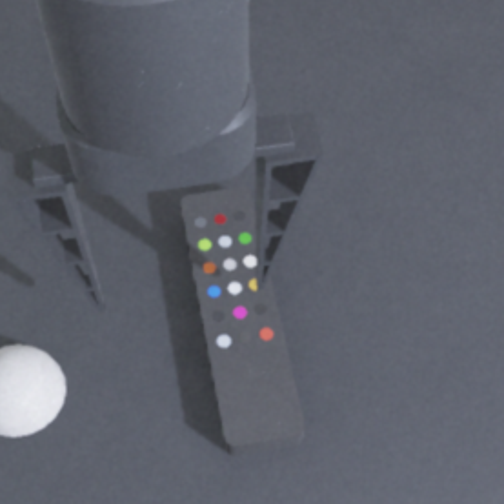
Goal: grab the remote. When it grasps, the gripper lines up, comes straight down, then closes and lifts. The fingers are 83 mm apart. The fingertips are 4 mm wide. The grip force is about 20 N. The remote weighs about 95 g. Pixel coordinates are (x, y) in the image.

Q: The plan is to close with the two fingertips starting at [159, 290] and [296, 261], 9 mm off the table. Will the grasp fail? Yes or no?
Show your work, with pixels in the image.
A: Way in: clear.
The fingers overlap it by 8 mm from their tips.
Width at the pads: 42 mm
Once gripped, the pads press on it head-on.
Weight: about 95 g
Center of mass: [238, 313], 26 mm horizontally from the middle of where it's gripped
The pads can hold that.
Answer: No
